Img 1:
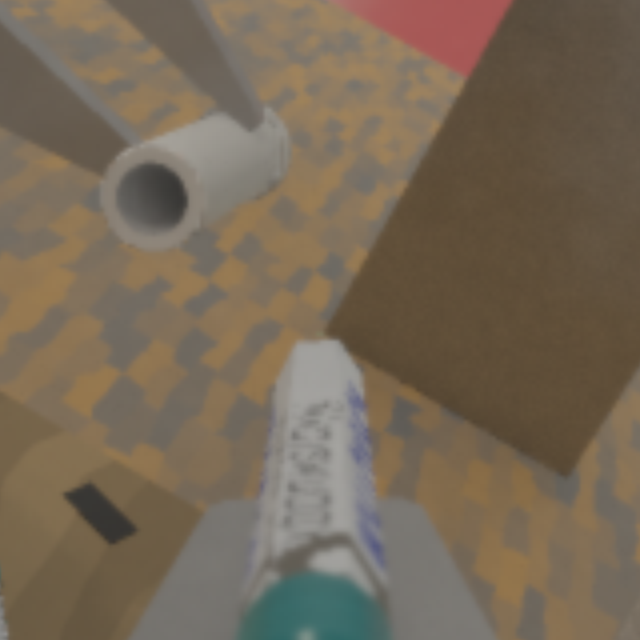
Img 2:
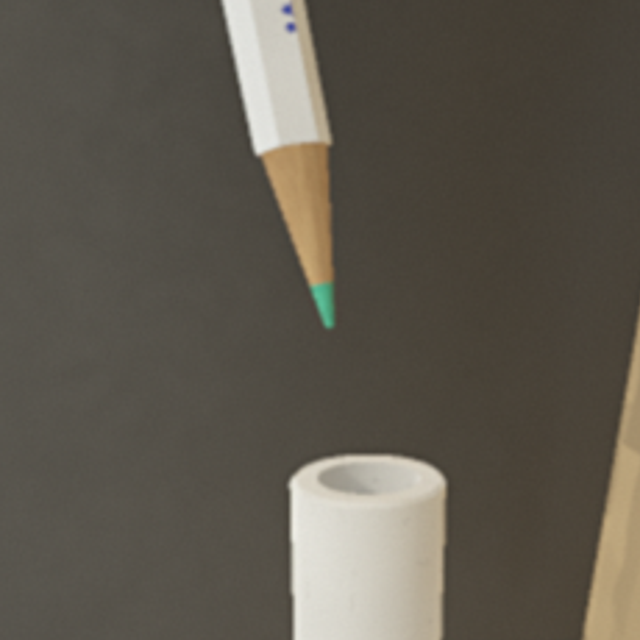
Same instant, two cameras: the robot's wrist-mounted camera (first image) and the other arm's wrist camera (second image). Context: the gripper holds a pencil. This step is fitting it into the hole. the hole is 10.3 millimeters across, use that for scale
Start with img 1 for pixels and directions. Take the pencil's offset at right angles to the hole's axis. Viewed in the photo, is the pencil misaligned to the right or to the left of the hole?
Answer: Right

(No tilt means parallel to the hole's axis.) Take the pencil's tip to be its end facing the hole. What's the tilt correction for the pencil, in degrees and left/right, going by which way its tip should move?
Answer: 11.6° right

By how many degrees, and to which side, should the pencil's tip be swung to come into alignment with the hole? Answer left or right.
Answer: 11.6 degrees, right

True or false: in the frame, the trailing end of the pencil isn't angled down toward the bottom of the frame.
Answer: True

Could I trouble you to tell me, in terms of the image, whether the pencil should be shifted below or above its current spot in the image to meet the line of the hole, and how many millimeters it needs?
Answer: Above, 15.0 mm

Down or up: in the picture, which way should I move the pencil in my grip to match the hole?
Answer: up

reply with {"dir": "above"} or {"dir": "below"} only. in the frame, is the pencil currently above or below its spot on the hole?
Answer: {"dir": "below"}
